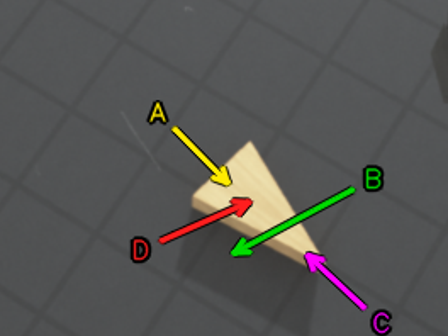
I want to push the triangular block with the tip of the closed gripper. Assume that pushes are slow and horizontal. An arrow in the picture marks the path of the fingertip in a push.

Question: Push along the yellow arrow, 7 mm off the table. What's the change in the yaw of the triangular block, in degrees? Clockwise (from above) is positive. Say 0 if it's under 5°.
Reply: 0
